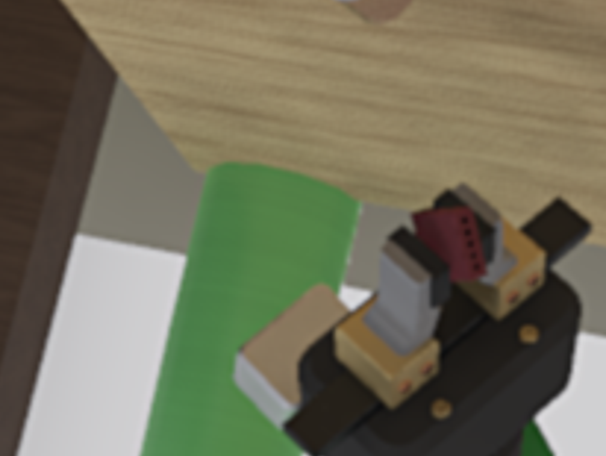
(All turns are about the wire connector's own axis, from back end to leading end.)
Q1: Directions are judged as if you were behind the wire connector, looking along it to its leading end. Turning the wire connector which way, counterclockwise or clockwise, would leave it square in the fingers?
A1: clockwise

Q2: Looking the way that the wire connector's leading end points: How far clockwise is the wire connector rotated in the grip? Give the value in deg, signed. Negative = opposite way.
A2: -20

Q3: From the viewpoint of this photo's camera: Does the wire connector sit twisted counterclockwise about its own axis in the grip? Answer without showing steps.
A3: no

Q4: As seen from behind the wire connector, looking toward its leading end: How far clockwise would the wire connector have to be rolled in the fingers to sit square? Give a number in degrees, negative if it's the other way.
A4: +20
